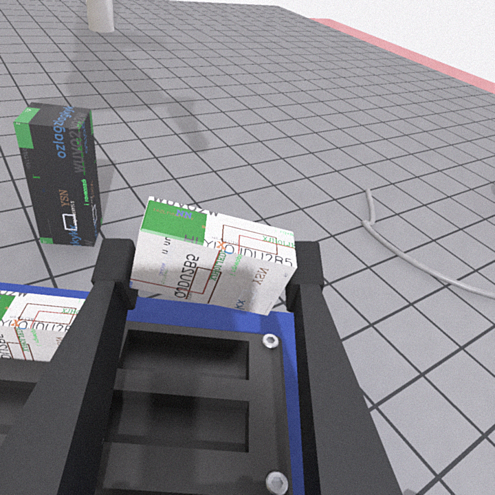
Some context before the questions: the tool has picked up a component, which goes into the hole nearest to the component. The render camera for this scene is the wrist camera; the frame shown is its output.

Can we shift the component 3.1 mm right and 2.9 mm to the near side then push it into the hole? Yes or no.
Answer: No. That move goes the wrong way. Swing the component's tail end 9.5° left and 5.5° to the far side, pivoting on its lower end. Move the component 3.1 mm left and 2.9 mm to the near side. Then guide it straight in.
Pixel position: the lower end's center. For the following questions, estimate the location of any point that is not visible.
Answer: (202, 285)
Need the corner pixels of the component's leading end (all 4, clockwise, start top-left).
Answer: (139, 255), (264, 282), (265, 314), (131, 287)
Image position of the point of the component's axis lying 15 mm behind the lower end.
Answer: (213, 255)
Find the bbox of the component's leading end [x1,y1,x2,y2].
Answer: [131, 255, 265, 314]
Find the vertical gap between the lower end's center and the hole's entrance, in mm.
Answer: 34.3
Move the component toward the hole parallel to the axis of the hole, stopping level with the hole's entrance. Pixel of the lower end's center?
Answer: (195, 348)
